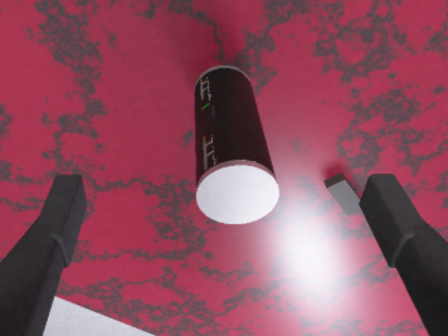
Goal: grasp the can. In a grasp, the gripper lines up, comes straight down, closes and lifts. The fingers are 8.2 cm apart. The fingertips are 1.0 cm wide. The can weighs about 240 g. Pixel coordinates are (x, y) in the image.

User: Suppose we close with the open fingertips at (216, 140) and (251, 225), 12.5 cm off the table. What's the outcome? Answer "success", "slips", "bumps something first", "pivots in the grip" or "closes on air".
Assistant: success
